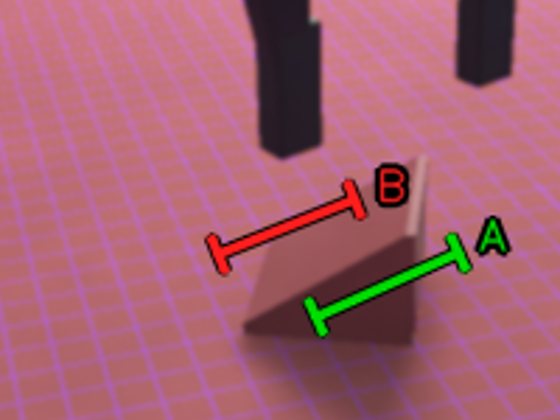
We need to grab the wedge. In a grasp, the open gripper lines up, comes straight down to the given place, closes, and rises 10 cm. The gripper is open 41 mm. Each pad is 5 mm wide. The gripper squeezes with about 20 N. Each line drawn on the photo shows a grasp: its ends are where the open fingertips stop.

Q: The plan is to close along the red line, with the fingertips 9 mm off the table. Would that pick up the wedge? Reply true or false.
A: false
